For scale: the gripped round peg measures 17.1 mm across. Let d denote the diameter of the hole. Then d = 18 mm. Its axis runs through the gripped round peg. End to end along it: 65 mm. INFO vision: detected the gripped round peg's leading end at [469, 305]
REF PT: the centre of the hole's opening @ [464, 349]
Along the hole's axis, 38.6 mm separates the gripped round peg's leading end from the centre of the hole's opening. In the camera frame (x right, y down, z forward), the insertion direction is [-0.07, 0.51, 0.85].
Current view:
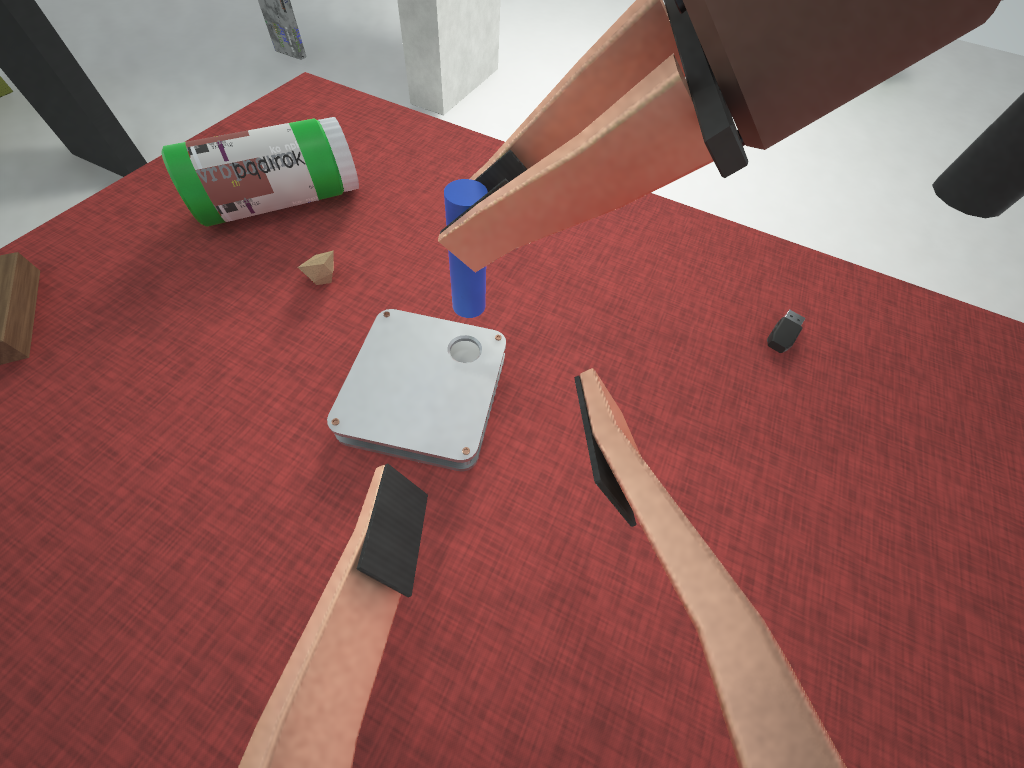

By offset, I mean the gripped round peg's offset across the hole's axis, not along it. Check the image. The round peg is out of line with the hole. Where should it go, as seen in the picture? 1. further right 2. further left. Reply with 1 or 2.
2

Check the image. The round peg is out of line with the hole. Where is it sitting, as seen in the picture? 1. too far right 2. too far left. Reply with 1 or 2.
1

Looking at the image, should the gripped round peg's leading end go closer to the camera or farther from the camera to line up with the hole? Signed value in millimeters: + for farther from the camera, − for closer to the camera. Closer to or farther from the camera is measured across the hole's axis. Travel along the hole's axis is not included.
-0.1
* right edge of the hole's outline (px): [479, 348]
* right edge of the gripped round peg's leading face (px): [485, 305]
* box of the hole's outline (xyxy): [449, 337, 479, 361]
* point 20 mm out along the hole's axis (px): [463, 328]
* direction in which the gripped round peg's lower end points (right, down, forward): [-0.07, 0.52, 0.85]
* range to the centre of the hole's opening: 25.7 cm
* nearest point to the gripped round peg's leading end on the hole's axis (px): [462, 305]
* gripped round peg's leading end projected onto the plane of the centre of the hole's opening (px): [470, 348]
